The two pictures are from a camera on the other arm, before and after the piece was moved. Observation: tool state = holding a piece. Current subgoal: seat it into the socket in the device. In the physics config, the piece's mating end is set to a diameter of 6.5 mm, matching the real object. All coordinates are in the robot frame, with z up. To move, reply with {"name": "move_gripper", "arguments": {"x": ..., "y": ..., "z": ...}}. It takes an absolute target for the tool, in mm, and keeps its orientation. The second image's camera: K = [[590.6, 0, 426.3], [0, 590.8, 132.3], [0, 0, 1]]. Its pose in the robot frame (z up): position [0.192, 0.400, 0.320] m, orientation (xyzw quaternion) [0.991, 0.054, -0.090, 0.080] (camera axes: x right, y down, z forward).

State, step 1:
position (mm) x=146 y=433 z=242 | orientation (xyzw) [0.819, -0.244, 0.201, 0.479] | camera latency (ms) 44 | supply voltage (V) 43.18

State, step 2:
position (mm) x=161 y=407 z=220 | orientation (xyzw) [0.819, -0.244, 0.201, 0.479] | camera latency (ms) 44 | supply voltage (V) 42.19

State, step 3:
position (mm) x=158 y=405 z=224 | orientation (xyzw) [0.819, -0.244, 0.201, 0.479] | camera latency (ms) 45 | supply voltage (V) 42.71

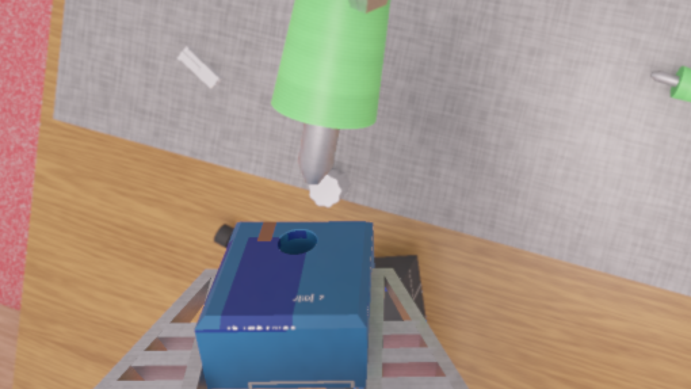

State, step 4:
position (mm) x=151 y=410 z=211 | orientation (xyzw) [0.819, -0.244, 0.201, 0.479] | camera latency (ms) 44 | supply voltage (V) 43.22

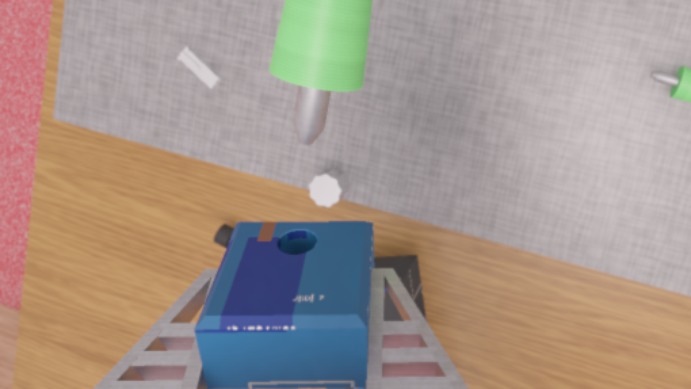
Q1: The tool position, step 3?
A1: x=158 y=405 z=224
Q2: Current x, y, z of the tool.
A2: x=151 y=410 z=211
